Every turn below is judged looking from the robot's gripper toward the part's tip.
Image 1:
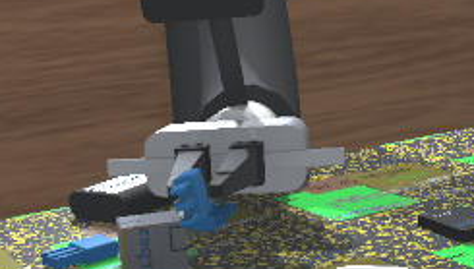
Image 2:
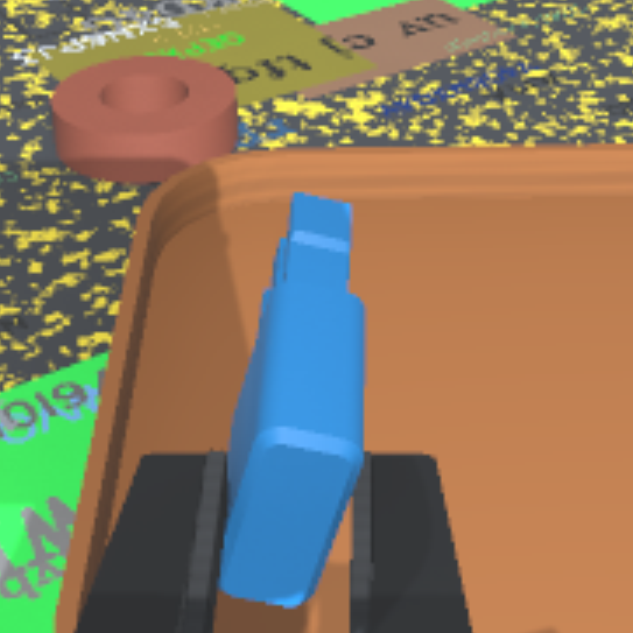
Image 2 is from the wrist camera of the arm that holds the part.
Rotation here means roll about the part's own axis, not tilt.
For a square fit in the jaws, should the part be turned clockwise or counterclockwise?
counterclockwise
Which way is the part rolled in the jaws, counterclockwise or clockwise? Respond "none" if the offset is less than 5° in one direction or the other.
clockwise
